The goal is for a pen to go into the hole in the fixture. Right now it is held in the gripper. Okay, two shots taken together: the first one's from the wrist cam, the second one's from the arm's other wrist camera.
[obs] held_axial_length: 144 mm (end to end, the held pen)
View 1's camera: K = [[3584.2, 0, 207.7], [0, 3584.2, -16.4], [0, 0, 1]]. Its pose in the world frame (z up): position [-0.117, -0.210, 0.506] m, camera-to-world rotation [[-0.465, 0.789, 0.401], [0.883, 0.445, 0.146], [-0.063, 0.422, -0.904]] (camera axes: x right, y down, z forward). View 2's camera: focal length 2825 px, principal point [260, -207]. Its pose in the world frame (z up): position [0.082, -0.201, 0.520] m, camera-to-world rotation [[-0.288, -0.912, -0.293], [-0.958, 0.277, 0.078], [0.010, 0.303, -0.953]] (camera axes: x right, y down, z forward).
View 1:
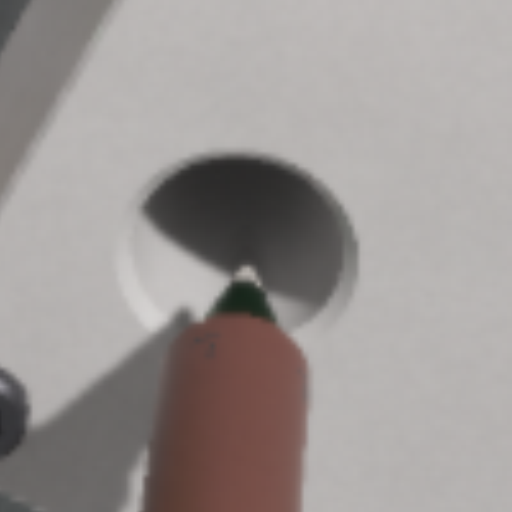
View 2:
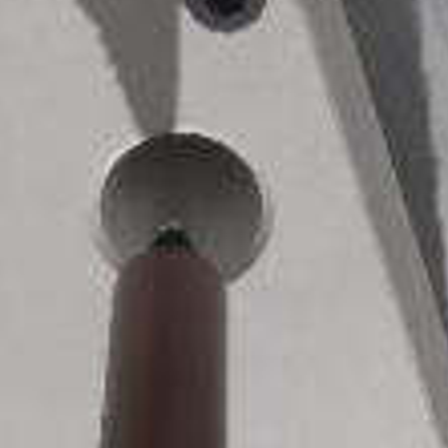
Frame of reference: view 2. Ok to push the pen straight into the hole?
Yes. It's lined up and straight, so push it straight in.
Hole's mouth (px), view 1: [236, 258]
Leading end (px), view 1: [246, 272]
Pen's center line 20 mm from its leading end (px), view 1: [227, 446]
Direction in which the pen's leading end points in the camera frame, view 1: [0.06, -0.42, 0.90]
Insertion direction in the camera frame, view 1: [0.06, -0.42, 0.90]
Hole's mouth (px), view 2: [180, 212]
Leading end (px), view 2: [173, 224]
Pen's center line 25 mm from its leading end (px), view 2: [166, 379]
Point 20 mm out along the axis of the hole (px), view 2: [176, 331]
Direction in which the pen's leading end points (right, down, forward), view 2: [-0.01, -0.30, 0.95]
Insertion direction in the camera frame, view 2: [-0.01, -0.30, 0.95]
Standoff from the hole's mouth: 1.4 mm
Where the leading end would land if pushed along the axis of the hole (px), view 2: [173, 216]
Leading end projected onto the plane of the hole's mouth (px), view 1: [248, 260]
